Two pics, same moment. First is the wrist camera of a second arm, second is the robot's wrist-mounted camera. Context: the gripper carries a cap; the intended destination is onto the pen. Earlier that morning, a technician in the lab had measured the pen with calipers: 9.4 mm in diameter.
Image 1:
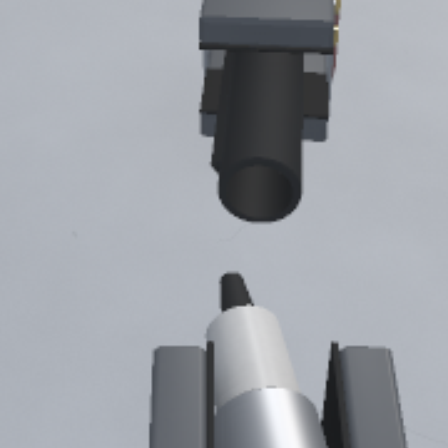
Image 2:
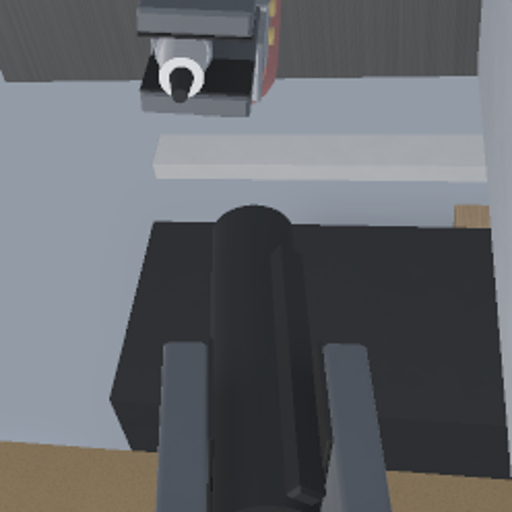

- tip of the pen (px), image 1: (231, 280)
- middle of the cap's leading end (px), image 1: (259, 192)
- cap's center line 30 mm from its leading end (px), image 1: (266, 82)
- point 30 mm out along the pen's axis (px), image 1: (198, 132)
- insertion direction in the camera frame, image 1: [0.13, 0.55, -0.83]
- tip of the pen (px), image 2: (179, 96)
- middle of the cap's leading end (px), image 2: (252, 232)
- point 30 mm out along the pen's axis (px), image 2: (172, 178)
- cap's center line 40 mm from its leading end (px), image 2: (263, 466)
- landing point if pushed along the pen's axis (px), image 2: (247, 142)
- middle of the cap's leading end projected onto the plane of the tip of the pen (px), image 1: (301, 345)
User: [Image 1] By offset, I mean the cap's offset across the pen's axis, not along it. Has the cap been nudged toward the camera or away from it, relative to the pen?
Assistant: Away from it
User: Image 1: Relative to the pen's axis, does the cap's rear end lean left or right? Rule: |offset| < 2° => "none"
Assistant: right
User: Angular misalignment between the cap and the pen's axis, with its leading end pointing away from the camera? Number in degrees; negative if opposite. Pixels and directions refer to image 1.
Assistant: -3.0
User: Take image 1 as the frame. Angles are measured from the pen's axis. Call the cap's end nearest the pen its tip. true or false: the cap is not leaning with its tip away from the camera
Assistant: true
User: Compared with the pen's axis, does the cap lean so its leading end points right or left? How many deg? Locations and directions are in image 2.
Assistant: left, 0.4°
